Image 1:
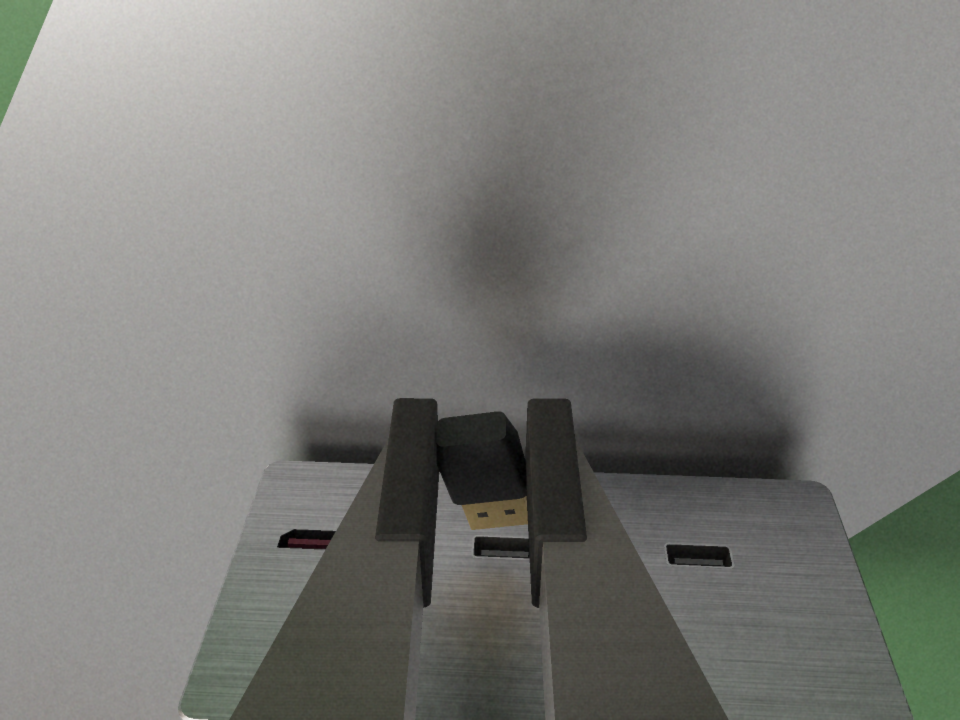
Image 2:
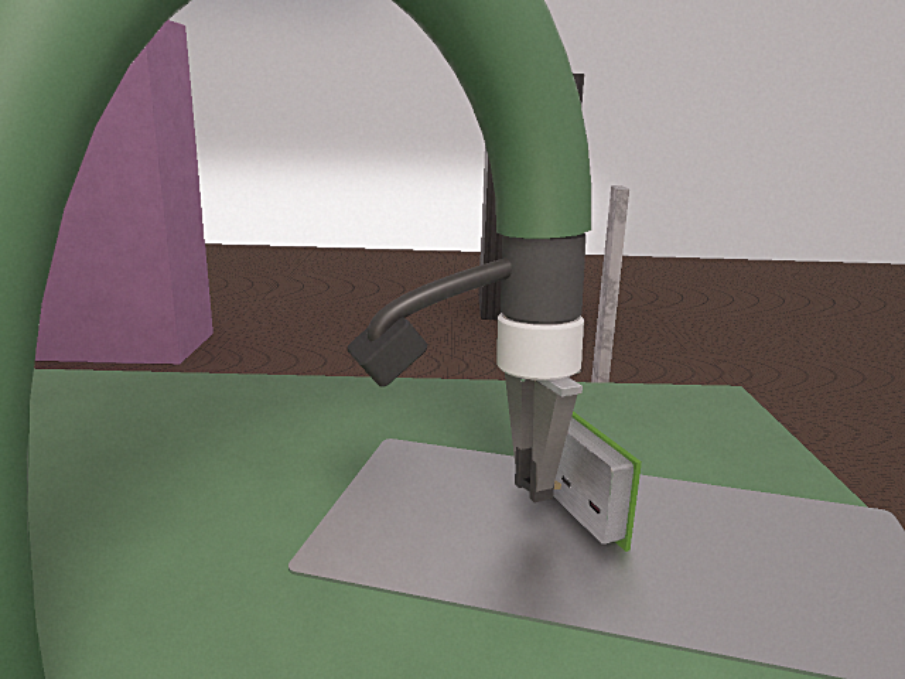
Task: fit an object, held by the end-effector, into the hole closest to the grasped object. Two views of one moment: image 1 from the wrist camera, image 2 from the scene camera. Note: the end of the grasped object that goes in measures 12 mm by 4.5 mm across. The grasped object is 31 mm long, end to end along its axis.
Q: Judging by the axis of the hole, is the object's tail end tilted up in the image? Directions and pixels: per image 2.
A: Yes
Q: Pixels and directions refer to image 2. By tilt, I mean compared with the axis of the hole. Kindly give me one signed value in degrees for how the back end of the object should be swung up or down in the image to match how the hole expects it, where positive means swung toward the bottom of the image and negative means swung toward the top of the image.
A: +5°
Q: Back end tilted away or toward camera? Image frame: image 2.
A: toward
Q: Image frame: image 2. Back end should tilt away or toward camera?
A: away
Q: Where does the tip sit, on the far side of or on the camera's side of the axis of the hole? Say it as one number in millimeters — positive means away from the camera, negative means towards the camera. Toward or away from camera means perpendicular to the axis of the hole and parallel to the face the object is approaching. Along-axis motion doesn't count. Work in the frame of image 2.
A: -1.2
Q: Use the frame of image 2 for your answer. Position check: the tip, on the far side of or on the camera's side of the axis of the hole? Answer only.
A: Camera's side
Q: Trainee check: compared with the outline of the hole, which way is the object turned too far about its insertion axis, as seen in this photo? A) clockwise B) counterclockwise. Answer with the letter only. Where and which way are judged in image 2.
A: B
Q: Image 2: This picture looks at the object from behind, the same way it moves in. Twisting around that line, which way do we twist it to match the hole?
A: Clockwise.
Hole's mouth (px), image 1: (505, 547)
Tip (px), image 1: (500, 517)
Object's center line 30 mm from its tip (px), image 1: (472, 431)
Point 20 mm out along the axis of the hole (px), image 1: (506, 478)
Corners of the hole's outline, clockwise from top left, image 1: (474, 536), (536, 538), (536, 558), (473, 556)
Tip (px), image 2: (556, 483)
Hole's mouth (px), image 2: (566, 481)
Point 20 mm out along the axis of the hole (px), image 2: (544, 486)
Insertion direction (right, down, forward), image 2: [0.91, -0.10, 0.39]
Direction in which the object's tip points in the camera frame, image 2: [0.80, 0.08, 0.59]
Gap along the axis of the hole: 9.7 mm
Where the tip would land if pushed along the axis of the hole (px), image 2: (566, 481)
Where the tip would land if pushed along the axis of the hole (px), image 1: (500, 550)
